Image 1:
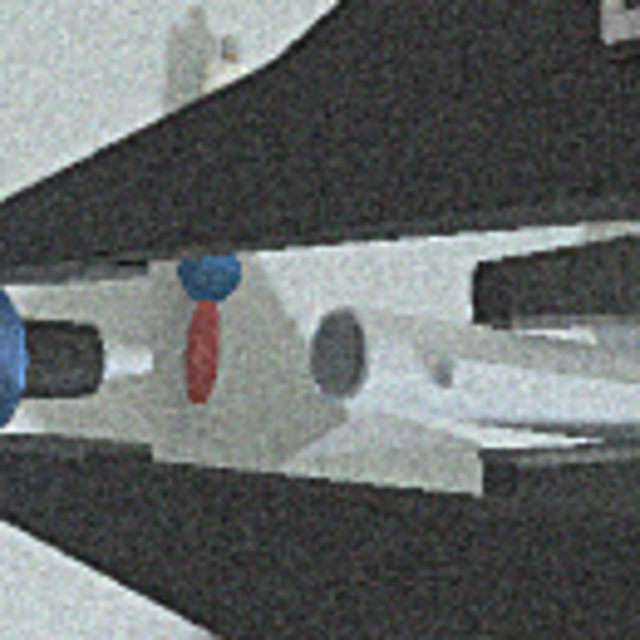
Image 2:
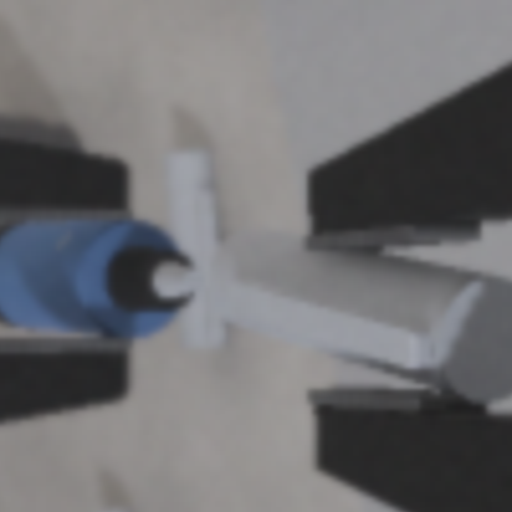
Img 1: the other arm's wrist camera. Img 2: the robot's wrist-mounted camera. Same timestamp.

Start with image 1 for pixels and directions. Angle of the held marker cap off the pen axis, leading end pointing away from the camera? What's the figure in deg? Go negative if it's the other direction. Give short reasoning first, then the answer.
Leading end at (337, 354)
30 mm back along its center line: (542, 384)
If it were straight, that would be at (546, 356)
The difference has a component of 3.3 px farther from the camera
At about 5.9 px/mm, that's 3.3 / 5.9 = 0.6 mm
Its tail end leans asin(0.6 / 30) = 1° that way, so its leading end points closer to the camera
=> -1
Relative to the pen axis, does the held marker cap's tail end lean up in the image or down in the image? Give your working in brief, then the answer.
Leading end at (337, 354)
30 mm back along its center line: (542, 384)
If it were straight, that would be at (546, 356)
The difference has a component of 27.9 px down in the image
At about 8.19 px/mm, that's 27.9 / 8.19 = 3.4 mm
Its tail end leans asin(3.4 / 30) = 7° that way, so its leading end points up in the image
=> down
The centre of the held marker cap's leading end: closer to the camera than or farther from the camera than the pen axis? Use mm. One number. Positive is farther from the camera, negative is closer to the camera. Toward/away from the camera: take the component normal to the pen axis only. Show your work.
Image 1: leading end at (337, 354), pen at (146, 360)
Image 2: leading end at (252, 276), pen at (194, 281)
Let g be the gap along the axis, d the offset away from image 1's camera, and s the offset downward in image 1
s ≈ -0.9 mm
In image 1 it looks 21.9 mm out along the axis: 0.87 g - 0.49 d = 21.9
In image 2 it looks 6.7 mm out along the axis: 0.44 g + 0.9 d + 0.04 s = 6.7
Solving: g = 23.0 mm, d = -3.8 mm
=> -3.8
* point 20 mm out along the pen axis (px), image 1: (296, 361)
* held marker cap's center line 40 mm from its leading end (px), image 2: (450, 329)
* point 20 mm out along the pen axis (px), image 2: (267, 283)
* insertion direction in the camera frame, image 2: [-0.39, 0.05, 0.92]
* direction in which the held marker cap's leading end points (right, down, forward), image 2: [-0.40, -0.06, 0.91]
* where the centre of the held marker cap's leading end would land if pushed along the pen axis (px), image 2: (168, 274)
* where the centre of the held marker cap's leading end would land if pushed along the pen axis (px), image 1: (163, 352)
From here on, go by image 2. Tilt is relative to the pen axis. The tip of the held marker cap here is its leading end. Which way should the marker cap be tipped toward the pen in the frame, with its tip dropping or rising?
dropping
